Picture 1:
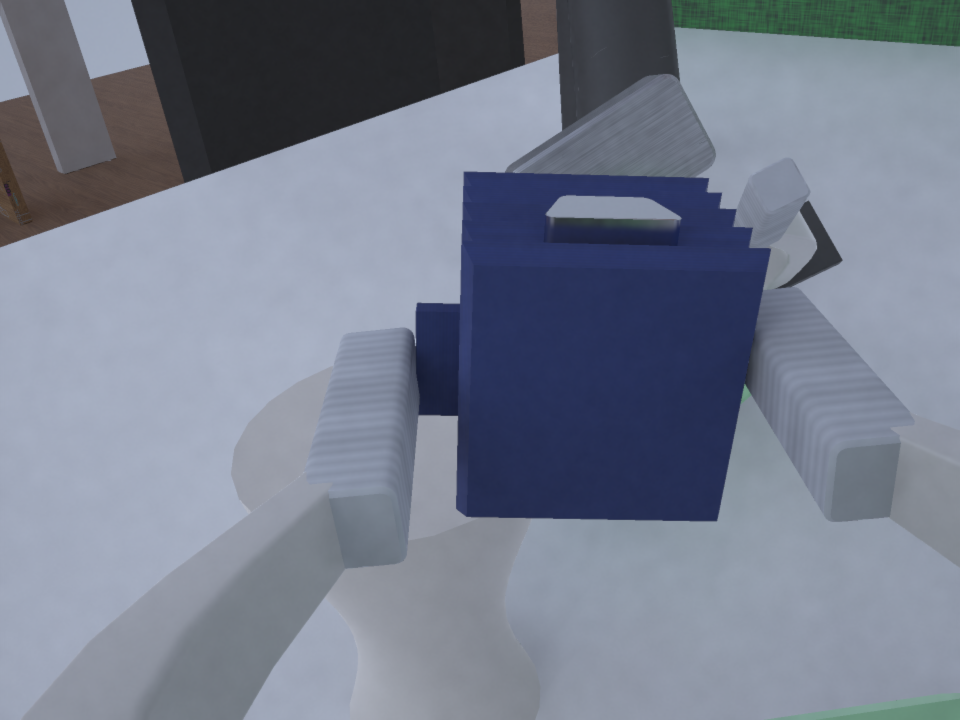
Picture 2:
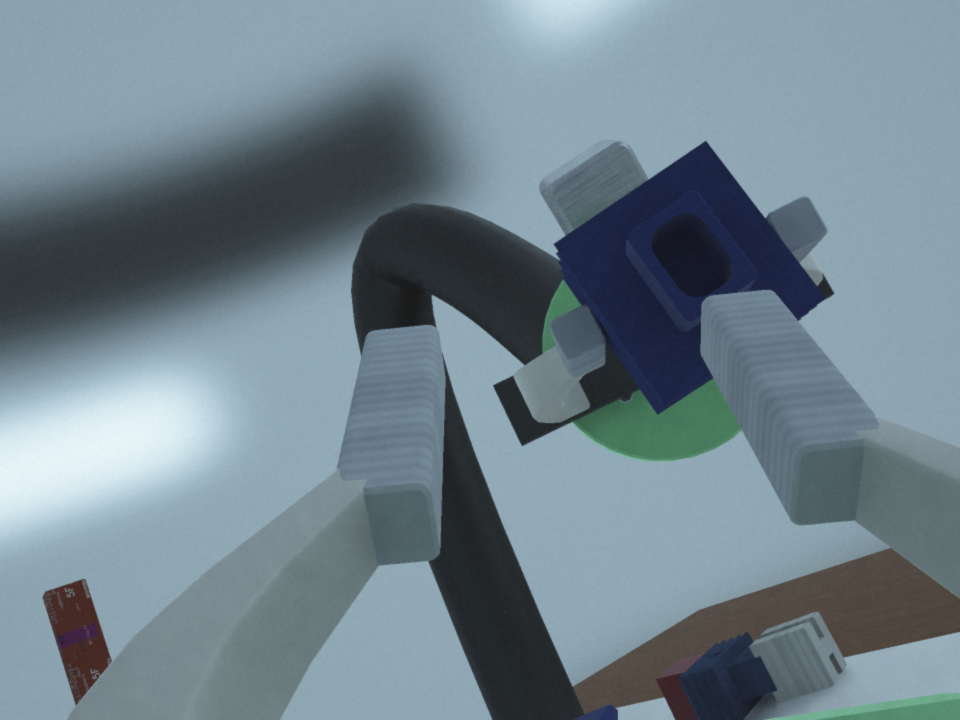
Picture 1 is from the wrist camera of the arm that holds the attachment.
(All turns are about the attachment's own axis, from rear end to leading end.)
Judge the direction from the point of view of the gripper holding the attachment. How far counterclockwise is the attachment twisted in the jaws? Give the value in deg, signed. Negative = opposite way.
-8
